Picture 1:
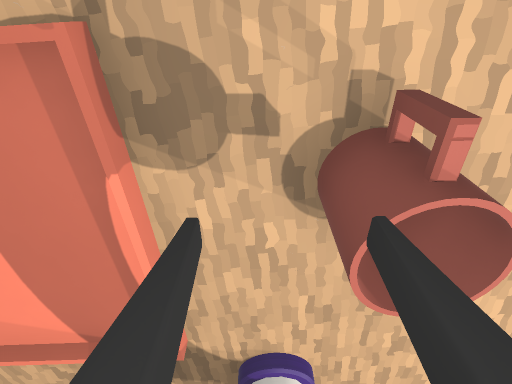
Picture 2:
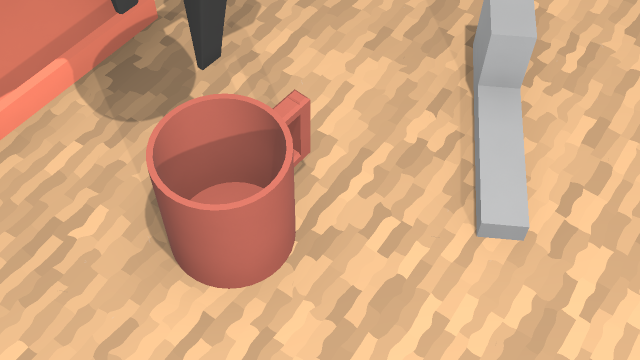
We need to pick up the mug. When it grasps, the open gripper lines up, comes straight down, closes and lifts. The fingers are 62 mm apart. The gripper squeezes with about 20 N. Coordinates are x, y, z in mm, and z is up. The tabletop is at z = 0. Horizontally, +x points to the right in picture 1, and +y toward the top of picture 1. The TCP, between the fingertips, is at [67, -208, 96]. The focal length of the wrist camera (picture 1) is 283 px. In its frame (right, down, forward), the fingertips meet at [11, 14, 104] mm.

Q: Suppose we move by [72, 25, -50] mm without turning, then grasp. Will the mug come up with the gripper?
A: Yes.

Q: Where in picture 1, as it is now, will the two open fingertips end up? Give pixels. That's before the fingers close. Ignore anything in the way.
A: [364, 122] and [495, 121]

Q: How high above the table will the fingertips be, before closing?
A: 45 mm

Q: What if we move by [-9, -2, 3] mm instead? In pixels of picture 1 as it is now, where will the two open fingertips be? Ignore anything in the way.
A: [175, 241] and [346, 240]

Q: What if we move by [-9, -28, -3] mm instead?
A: [187, 277] and [333, 276]

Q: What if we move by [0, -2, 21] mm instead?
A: [189, 279] and [391, 278]

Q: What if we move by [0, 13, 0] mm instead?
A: [196, 202] and [376, 201]
